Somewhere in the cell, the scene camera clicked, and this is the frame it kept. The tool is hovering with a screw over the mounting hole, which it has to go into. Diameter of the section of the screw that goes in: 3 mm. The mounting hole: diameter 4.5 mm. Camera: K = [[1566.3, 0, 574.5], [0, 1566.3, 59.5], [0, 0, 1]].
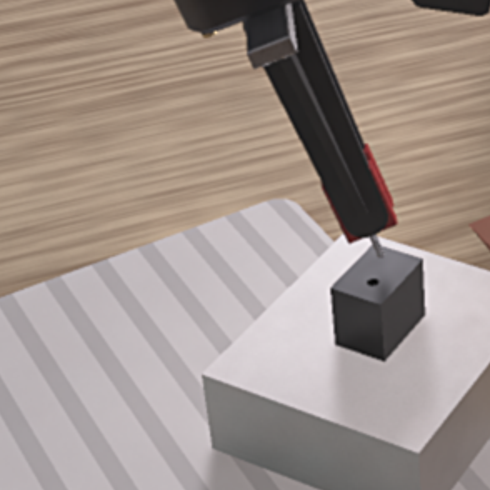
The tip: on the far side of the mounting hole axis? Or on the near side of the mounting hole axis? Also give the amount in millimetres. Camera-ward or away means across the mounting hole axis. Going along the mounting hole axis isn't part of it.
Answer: 8.5 mm to the far side
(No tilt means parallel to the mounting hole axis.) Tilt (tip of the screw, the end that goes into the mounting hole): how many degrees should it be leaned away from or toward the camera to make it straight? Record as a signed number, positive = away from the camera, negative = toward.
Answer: -20°
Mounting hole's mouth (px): [372, 282]
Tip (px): [381, 254]
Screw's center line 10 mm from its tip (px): [374, 239]
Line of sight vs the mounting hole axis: 52 degrees
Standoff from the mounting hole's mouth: 5.4 mm
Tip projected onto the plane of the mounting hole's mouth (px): [382, 266]
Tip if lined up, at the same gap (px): [372, 270]
